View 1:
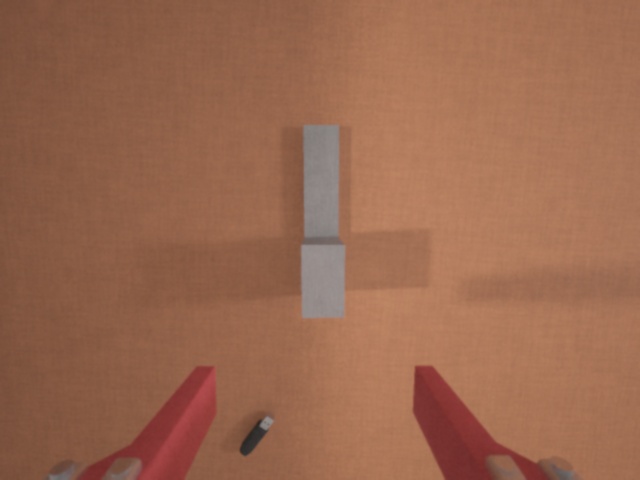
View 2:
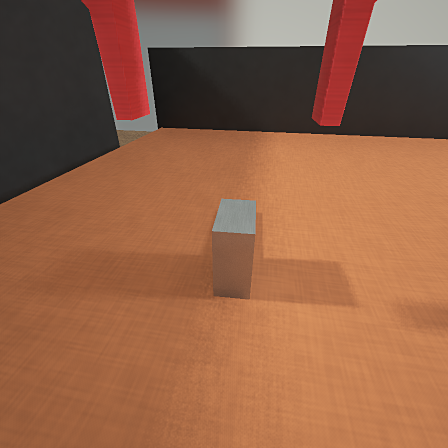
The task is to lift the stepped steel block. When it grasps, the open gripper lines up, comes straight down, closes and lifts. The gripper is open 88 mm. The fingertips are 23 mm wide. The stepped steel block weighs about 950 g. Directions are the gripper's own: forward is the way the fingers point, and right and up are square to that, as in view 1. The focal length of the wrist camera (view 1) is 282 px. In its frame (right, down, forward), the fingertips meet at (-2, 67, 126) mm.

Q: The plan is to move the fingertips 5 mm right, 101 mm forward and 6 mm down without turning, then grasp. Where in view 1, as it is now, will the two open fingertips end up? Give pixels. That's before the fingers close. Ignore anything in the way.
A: (266, 317) and (376, 317)

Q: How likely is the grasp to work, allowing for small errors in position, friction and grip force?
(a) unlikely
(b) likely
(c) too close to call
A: c
